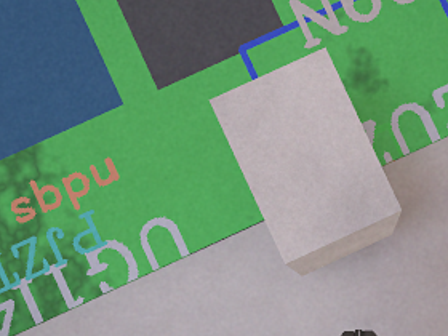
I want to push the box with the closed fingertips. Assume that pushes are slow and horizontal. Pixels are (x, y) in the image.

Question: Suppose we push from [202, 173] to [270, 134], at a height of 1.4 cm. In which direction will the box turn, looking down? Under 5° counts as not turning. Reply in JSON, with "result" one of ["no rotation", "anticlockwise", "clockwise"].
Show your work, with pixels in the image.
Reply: In the image, it goes mostly right.
The center of mass is at [312, 176]. Projected to the push's height, it's at [315, 184].
The push's line passes above the center of mass.
Pushing right, above the center of mass, turns it clockwise.
Answer: {"result": "clockwise"}
